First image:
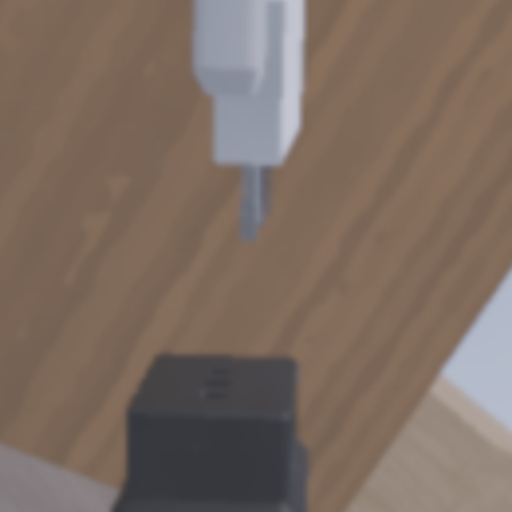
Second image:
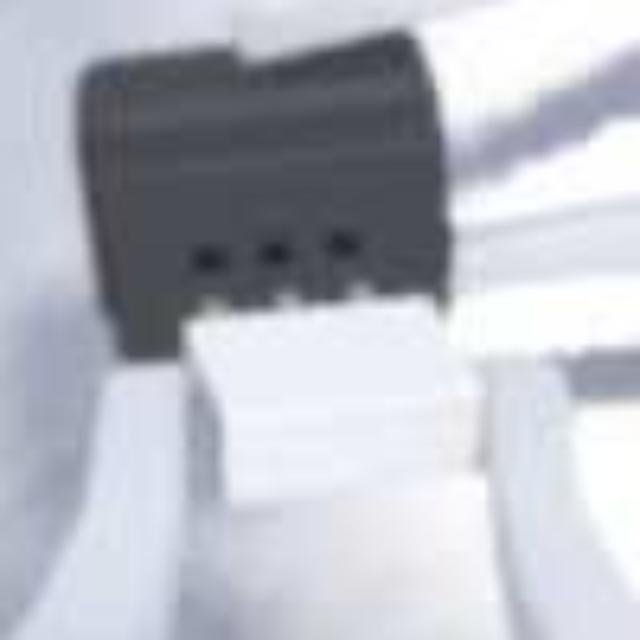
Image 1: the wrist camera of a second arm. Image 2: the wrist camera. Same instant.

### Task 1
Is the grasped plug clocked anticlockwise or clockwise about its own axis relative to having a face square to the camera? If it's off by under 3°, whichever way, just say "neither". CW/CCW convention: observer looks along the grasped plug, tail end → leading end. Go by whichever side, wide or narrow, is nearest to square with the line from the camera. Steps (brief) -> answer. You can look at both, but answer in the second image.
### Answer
Across its leading end, its midline runs from [201, 312] to [367, 294]
Square to the camera, that would run from [209, 341] to [360, 265]
So it's rolled about 23° clockwise
Final answer: clockwise

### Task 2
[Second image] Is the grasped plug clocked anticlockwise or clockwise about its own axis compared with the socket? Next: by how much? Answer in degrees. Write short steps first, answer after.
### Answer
Across its leading end, its midline runs from [201, 312] to [367, 294]
Matched to the socket, that would run from [201, 318] to [367, 288]
So it's rolled about 4° clockwise
Final answer: 4° clockwise

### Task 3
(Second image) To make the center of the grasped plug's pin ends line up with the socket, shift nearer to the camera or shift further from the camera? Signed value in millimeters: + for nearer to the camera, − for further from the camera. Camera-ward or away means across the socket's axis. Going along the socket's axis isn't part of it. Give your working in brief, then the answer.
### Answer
The second image: leading end at [284, 303], socket at [276, 256]
The first image: leading end at [256, 224], socket at [218, 381]
Let g be the gap along the axis, d the offset away from the second image's camera, and s the offset to the right in the second image
s ≈ 0.1 mm
In the second image it looks 3.3 mm out along the axis: 0.41 g + 0.91 d = 3.3
In the first image it looks 15.2 mm out along the axis: 0.97 g + 0.01 d - 0.22 s = 15.2
Solving: g = 15.7 mm, d = -3.5 mm
Final answer: -3.5
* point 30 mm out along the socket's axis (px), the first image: [224, 68]
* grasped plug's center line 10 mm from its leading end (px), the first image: [258, 119]
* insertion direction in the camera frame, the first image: [-0.02, 0.94, 0.35]
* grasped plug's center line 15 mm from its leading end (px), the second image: [332, 398]
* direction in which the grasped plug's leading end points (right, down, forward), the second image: [-0.22, -0.44, 0.87]
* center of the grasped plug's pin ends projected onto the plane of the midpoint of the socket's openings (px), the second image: [271, 214]
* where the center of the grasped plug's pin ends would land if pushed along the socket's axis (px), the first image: [252, 382]

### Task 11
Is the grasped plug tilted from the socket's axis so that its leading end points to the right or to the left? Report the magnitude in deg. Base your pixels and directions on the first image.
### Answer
0°

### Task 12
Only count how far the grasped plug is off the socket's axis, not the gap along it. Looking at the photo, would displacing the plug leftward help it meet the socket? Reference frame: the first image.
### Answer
Yes
